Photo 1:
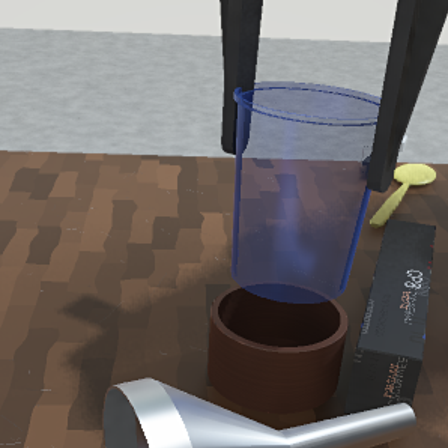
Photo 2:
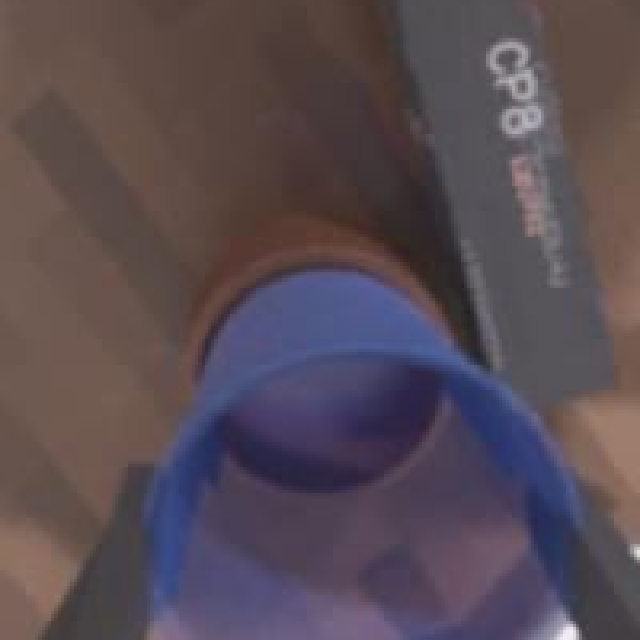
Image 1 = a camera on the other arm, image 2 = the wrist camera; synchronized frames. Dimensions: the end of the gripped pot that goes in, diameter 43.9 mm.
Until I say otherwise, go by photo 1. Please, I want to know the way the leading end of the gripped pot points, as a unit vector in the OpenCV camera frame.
[-0.08, 0.86, 0.50]
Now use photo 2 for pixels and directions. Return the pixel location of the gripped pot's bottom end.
(326, 389)
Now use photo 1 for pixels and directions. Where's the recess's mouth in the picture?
(279, 313)
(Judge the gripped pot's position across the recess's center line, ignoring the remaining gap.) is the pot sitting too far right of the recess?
yes
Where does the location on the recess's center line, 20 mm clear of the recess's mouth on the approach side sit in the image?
(284, 267)
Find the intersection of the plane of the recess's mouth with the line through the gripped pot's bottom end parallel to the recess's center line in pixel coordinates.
(284, 309)
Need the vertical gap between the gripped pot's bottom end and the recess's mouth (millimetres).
14 mm
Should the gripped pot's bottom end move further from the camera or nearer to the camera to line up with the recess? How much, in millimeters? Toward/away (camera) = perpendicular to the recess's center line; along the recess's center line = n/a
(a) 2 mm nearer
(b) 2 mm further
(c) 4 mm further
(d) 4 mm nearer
d
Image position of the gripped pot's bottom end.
(288, 277)
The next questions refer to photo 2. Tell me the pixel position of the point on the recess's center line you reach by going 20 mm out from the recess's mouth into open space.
(326, 423)
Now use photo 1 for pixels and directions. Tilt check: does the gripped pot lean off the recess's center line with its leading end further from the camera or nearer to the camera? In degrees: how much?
nearer, 3°
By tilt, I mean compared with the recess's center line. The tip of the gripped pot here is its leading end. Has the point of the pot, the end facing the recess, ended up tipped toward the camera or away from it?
Toward the camera
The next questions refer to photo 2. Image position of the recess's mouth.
(320, 381)
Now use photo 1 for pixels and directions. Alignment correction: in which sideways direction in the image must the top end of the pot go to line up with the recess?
Left
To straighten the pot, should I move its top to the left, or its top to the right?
Top to the left
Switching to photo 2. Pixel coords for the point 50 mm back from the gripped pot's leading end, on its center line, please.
(350, 503)
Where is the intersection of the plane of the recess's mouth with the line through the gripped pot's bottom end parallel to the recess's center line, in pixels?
(321, 362)
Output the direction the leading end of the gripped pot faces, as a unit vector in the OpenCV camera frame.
[0.00, -0.22, 0.98]
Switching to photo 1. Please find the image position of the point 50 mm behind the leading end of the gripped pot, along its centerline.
(307, 146)
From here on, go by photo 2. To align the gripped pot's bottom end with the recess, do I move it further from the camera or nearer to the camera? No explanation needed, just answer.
further
